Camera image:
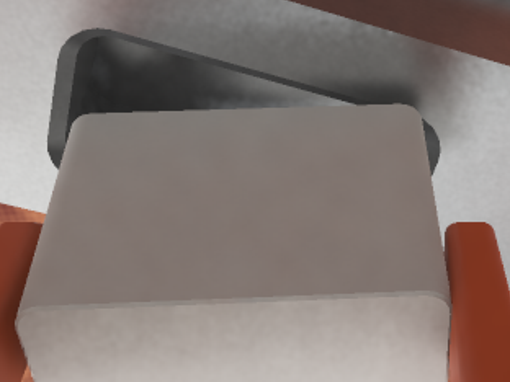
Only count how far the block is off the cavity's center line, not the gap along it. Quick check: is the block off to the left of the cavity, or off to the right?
It's off to the right.
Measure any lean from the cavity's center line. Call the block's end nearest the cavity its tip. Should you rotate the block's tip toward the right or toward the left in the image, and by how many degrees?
Toward the right, 3°
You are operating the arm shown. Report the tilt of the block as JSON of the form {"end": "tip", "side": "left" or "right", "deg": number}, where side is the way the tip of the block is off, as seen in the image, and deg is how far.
{"end": "tip", "side": "left", "deg": 3}
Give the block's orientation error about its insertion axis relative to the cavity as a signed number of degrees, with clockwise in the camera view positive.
-18°
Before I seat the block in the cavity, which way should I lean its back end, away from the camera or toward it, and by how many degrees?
Toward the camera, by 3 degrees.
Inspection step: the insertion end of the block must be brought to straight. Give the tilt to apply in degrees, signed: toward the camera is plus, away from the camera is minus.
-3°
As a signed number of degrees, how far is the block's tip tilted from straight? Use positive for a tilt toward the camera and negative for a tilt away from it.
+3°
